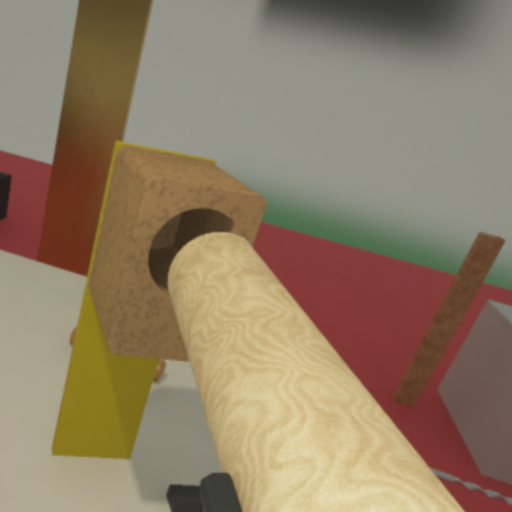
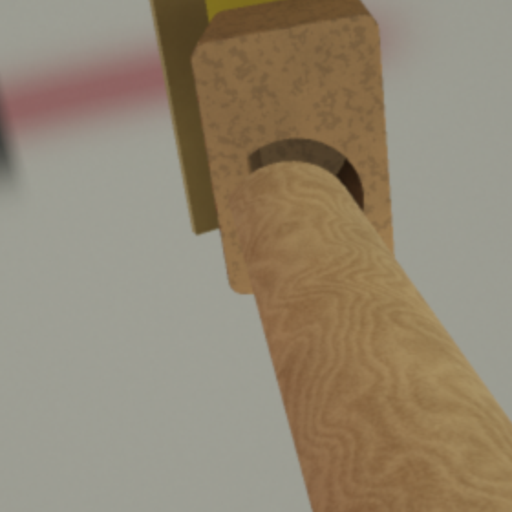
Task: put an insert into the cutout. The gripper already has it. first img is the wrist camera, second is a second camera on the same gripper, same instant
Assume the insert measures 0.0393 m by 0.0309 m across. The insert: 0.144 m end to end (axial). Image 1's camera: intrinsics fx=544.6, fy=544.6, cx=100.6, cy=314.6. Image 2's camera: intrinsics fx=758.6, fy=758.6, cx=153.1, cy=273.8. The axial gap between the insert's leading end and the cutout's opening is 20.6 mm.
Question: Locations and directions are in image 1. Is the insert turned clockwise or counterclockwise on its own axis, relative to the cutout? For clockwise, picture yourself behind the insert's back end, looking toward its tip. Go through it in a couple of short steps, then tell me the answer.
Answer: Across its tip, its midline runs from [180, 281] to [251, 275]
Matched to the cutout, that would run from [181, 271] to [250, 285]
So it's rolled about 17° counterclockwise
Answer: counterclockwise

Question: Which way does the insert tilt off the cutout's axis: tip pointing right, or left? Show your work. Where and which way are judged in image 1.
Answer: Tip at [215, 278]
50 mm back along its center line: [245, 335]
If it were straight, that would be at [267, 340]
The difference has a component of 22.2 px left
At about 2.94 px/mm, that's 22.2 / 2.94 = 7.6 mm
Its back end leans asin(7.6 / 50) = 9° that way, so its tip points right
Answer: right

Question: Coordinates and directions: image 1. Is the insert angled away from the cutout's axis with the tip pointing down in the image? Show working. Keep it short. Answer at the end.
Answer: Tip at [215, 278]
50 mm back along its center line: [245, 335]
If it were straight, that would be at [267, 340]
The difference has a component of 5.7 px up in the image
At about 2.71 px/mm, that's 5.7 / 2.71 = 2.1 mm
Its back end leans asin(2.1 / 50) = 2° that way, so its tip points down in the image
Answer: yes
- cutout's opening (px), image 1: [195, 255]
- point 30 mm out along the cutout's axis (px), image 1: [219, 283]
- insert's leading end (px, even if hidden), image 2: [286, 225]
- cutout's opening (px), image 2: [294, 203]
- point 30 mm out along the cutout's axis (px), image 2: [295, 242]
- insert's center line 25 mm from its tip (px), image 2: [301, 260]
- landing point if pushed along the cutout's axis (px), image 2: [286, 200]
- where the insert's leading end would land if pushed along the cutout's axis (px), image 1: [200, 259]
